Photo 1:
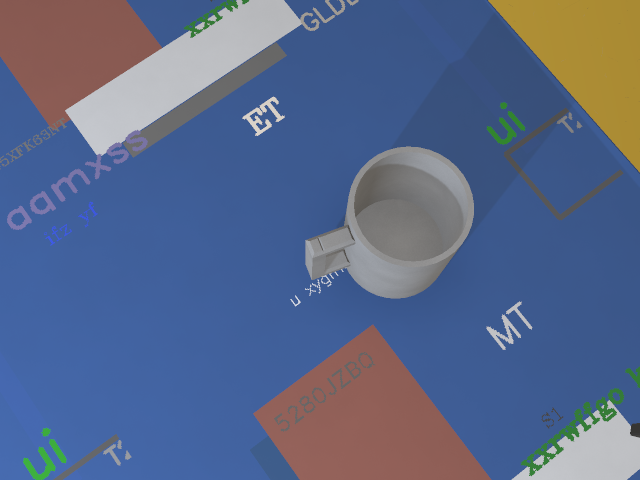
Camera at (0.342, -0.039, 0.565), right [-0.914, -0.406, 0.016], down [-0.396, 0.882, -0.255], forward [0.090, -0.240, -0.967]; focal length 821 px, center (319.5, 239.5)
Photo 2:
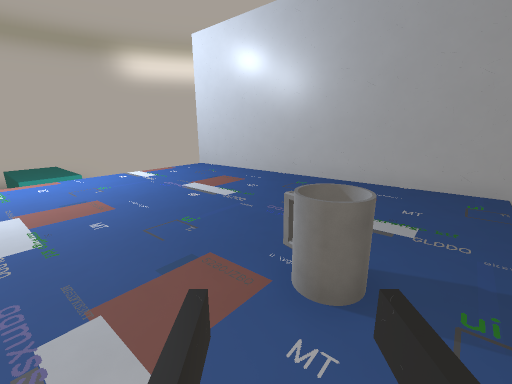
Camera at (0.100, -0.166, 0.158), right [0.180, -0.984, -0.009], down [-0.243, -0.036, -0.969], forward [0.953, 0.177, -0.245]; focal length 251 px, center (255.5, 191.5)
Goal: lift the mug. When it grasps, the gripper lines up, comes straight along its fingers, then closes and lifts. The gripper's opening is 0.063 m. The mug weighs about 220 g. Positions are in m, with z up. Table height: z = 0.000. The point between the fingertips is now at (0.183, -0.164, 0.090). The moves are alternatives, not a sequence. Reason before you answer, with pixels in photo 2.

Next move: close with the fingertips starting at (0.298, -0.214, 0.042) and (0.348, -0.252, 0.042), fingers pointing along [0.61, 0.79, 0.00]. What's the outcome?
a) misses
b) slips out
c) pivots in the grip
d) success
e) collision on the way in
Open fingertips: (356, 271) and (387, 247)
Their height above the table: 0.042 m
Way in: clear.
Between the pads: nothing. They close 0.004 m short of it.
Answer: a

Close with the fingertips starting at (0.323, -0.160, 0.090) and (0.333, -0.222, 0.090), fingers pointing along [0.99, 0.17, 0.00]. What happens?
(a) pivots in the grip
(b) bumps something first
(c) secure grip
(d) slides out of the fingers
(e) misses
Open fingertips: (294, 204) and (363, 204)
Their height above the table: 0.090 m
Way in: a finger hits the mug at (370, 199).
Answer: b
